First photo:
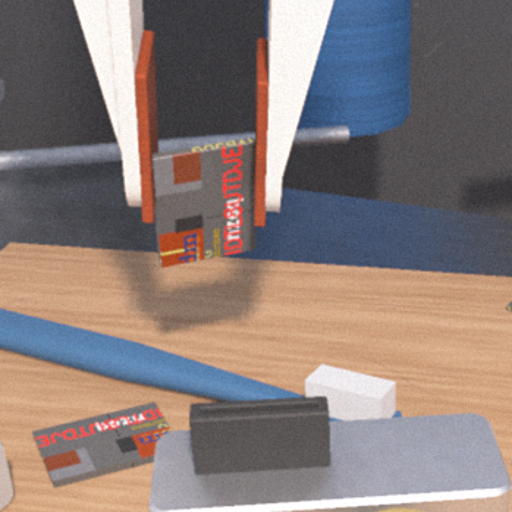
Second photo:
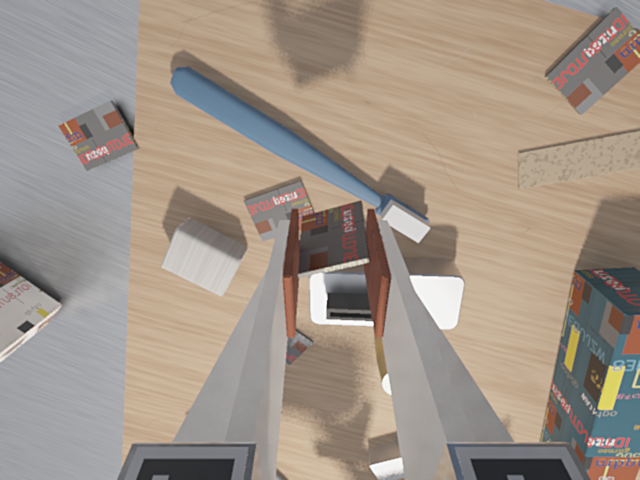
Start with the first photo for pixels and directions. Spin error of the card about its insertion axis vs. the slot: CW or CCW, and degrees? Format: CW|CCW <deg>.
CCW 17.8
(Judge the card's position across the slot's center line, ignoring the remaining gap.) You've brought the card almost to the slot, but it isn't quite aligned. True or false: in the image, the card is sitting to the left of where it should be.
True
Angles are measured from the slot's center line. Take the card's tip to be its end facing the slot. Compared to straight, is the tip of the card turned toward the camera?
No
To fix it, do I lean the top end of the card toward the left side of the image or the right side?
Left side
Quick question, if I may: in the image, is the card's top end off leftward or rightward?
It is off 2.5° rightward.
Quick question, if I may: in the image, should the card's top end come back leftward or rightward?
It should come back 2.5° leftward.
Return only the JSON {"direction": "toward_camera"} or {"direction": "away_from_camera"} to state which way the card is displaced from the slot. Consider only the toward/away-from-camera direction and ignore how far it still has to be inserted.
{"direction": "away_from_camera"}
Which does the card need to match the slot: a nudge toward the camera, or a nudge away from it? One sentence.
It needs a nudge toward the camera.
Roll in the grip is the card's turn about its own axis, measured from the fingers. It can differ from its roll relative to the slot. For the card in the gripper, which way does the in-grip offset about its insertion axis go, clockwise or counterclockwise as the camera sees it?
counterclockwise
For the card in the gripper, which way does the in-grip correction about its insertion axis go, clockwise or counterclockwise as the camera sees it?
clockwise
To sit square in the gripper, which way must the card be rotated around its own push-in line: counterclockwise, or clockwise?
It must be rotated clockwise, by 19.0 degrees.
